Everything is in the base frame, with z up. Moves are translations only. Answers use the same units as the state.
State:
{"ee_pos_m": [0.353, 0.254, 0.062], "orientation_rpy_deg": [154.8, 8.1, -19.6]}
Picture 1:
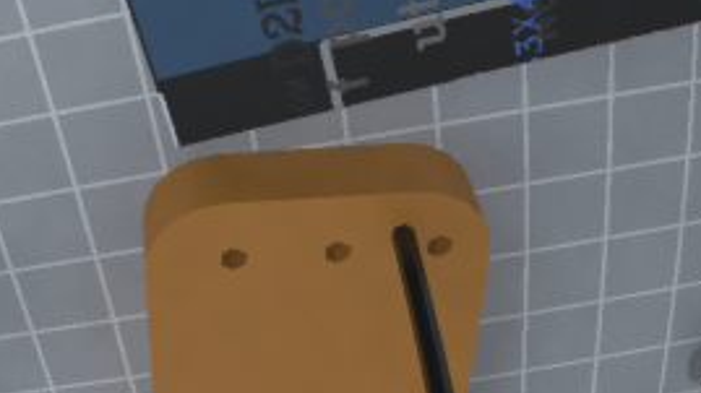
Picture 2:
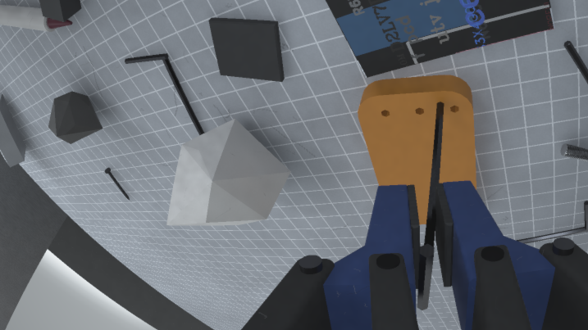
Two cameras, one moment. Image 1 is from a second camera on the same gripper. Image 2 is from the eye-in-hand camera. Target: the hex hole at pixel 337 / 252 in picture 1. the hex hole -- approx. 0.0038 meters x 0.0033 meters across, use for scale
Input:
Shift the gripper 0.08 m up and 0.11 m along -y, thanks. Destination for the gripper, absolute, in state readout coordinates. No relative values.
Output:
[0.353, 0.144, 0.142]
